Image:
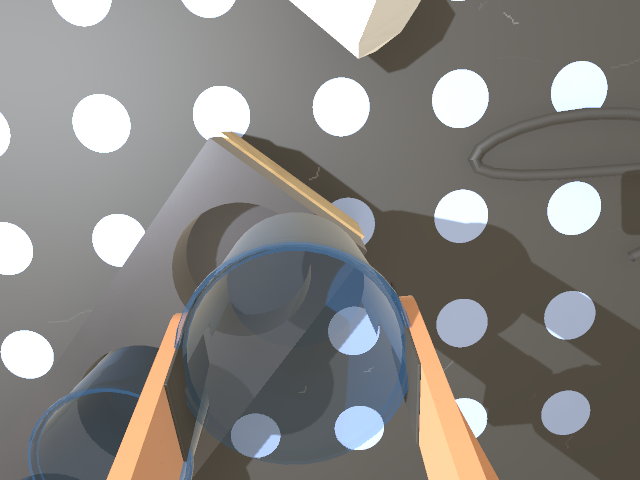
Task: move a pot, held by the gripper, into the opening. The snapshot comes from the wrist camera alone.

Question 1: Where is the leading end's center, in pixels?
[296, 282]
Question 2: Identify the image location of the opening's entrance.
[241, 271]
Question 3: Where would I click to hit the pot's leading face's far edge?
[278, 346]
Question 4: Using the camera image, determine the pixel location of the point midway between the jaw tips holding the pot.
[297, 324]
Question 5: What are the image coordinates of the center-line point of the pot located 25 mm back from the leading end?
[295, 307]
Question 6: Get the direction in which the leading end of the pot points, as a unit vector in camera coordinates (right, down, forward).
[-0.04, -0.22, 0.98]
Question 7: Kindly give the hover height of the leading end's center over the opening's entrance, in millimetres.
22 mm
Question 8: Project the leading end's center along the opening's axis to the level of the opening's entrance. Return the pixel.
[297, 265]
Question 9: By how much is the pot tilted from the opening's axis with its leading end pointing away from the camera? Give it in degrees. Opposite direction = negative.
0
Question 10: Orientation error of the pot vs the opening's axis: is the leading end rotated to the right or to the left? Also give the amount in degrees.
Left, 1 degree
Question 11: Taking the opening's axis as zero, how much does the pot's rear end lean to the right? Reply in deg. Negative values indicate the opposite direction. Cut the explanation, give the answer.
1
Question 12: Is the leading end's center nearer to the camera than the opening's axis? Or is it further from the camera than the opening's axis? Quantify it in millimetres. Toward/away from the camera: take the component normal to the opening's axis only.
Nearer, 8 mm
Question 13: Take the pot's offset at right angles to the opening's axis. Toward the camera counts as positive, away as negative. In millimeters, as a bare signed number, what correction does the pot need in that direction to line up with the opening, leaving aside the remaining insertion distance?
-8
